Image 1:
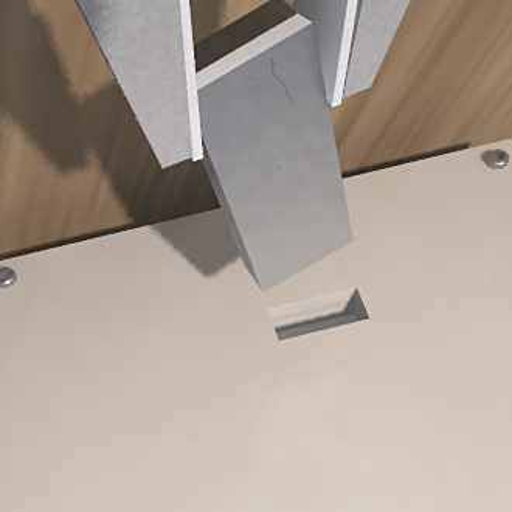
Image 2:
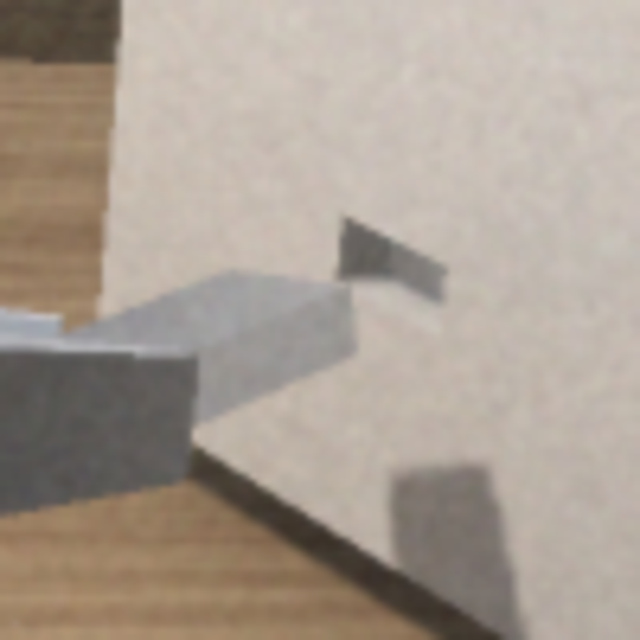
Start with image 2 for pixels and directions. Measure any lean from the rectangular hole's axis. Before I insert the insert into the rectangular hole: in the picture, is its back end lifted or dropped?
Dropped
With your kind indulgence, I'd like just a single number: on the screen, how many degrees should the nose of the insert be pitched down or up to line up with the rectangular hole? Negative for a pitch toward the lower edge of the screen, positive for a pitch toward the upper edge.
-6°
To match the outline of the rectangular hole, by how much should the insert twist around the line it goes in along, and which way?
Clockwise, 12°.
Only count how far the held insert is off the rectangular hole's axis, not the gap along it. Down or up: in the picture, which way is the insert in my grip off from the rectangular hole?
down
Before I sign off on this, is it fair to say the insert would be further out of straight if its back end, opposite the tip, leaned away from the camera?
No
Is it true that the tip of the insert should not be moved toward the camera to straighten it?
No
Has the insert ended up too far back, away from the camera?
No
